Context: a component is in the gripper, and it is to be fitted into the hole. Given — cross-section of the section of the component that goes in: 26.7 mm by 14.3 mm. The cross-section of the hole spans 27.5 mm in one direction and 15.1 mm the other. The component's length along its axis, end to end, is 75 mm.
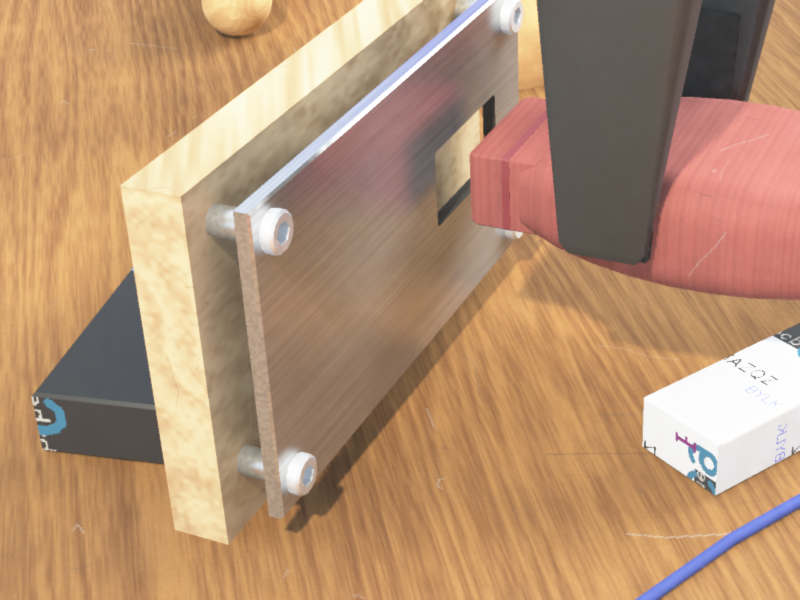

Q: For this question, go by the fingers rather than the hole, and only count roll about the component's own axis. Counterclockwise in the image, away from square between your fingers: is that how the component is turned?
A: Yes
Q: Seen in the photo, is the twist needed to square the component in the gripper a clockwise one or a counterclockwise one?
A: It's a clockwise twist.
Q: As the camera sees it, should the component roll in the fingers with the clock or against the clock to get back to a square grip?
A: with the clock
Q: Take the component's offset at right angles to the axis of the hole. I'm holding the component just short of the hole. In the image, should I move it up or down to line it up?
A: down
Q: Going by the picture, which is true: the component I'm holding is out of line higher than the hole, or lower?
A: higher
